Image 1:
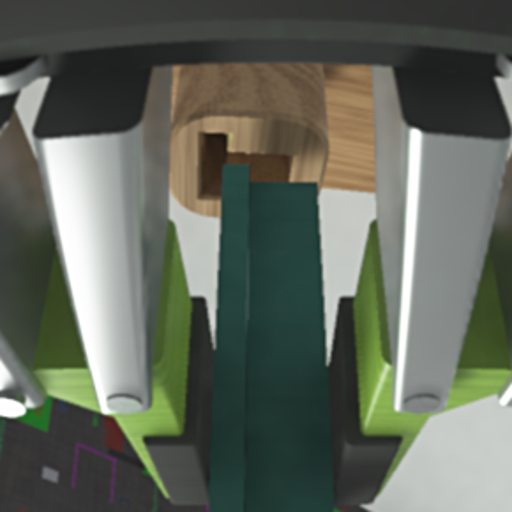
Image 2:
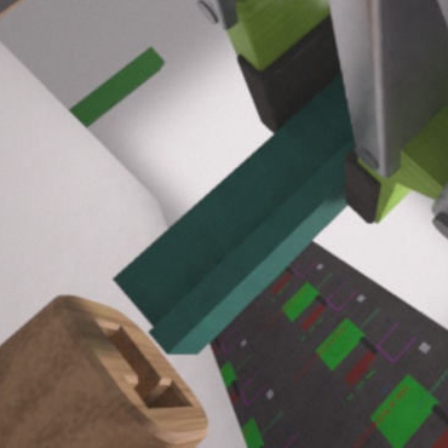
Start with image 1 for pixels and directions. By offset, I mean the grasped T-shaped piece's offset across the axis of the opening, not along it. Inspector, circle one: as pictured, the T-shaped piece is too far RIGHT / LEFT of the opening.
Right
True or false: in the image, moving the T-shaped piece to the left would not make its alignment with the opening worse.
True
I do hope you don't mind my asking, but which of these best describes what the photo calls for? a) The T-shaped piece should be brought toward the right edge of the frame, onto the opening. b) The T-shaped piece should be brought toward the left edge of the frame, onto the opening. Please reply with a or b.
b
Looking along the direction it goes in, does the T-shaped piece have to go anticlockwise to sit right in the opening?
No
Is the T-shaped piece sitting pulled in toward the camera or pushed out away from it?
Pushed out away from the camera, 1.9 mm.
